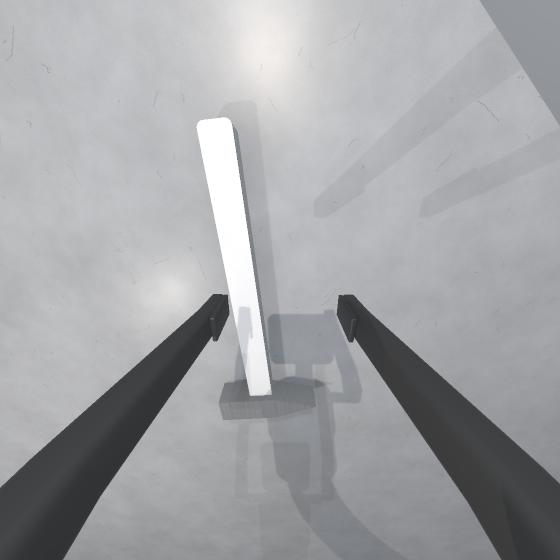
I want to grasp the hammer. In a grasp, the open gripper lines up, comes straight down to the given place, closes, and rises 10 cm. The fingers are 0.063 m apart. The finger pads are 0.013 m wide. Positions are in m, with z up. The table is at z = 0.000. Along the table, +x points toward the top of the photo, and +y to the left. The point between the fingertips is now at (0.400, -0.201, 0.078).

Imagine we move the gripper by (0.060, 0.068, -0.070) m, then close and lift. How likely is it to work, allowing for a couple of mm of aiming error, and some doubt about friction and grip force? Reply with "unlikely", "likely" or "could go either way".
unlikely
